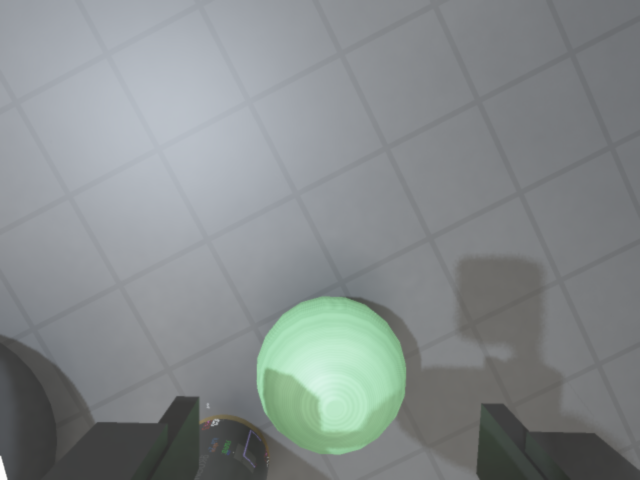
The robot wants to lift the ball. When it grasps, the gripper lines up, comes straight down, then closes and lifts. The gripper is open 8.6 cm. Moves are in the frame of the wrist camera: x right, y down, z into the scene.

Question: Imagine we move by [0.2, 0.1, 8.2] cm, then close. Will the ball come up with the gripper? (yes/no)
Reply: yes
